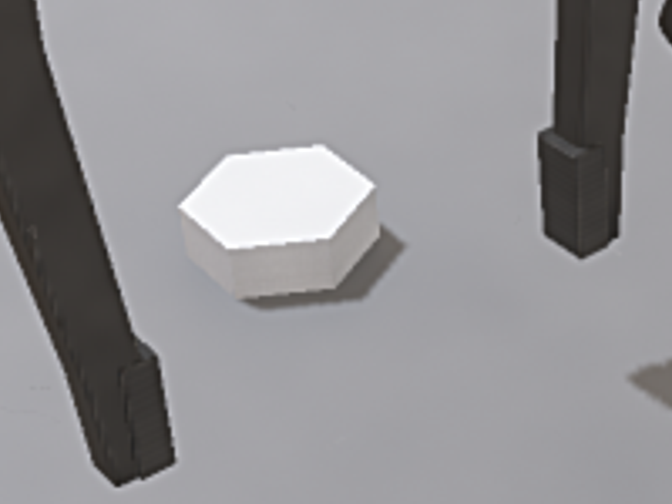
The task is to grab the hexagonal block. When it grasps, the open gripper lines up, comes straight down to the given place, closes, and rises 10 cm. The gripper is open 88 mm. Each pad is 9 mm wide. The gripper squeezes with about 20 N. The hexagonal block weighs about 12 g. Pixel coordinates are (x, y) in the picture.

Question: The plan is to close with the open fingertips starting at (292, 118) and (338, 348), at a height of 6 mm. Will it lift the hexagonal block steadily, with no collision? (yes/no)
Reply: yes
